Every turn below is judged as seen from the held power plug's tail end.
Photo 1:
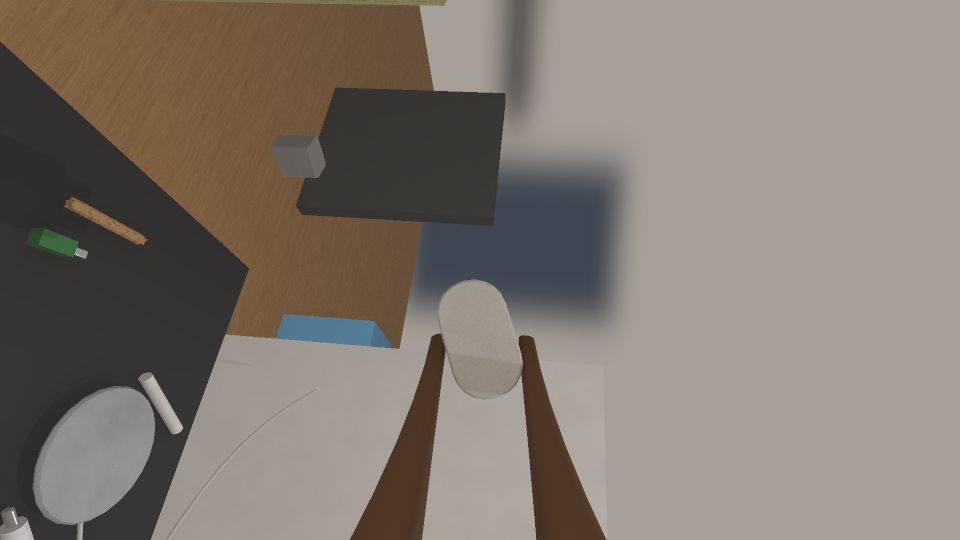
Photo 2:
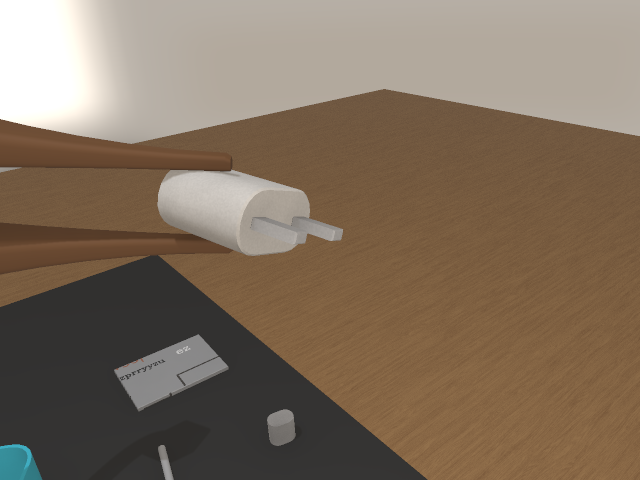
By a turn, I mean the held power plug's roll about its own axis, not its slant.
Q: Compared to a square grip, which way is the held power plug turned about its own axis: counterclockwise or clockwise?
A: Counterclockwise

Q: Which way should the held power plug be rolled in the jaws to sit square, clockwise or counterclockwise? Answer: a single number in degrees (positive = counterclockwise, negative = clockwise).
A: -18
